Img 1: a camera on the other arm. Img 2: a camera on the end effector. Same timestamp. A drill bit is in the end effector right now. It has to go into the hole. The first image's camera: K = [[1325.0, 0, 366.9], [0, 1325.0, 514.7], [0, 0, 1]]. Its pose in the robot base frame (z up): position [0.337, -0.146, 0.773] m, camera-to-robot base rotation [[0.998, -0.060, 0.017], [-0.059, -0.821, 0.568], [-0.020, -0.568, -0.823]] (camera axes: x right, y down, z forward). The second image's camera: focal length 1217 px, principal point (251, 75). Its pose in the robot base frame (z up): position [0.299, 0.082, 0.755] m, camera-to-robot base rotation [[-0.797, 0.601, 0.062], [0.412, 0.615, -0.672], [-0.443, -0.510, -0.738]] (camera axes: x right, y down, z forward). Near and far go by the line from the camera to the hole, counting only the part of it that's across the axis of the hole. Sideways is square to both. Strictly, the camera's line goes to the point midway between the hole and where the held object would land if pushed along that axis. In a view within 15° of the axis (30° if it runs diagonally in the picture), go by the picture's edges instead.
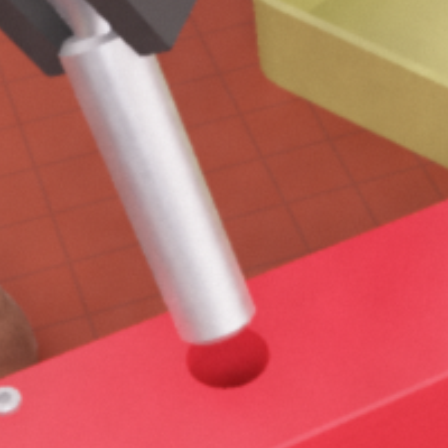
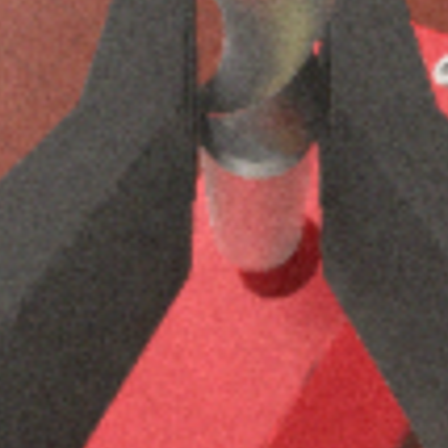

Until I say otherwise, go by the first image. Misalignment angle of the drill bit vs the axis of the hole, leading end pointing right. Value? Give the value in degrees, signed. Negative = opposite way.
13
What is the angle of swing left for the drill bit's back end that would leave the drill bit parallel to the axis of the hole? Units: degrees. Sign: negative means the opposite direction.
-13
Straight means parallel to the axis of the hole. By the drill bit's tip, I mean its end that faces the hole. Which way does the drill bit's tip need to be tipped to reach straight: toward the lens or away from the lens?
Away from the lens, by 27°.
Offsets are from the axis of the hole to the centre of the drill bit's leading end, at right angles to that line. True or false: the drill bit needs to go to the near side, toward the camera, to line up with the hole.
False
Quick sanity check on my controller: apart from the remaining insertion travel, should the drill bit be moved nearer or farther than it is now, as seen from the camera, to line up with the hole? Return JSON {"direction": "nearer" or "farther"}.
{"direction": "farther"}
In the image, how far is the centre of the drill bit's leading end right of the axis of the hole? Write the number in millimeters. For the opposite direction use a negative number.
0
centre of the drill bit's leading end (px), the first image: (220, 329)
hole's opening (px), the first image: (227, 356)
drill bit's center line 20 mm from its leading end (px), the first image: (168, 202)
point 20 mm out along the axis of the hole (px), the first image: (212, 261)
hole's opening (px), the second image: (279, 254)
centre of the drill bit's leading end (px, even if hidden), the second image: (256, 227)
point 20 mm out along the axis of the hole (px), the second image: (209, 187)
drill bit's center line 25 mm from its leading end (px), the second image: (256, 172)
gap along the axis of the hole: 7 mm
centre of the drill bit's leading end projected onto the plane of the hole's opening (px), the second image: (279, 248)
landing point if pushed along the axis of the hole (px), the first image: (225, 360)
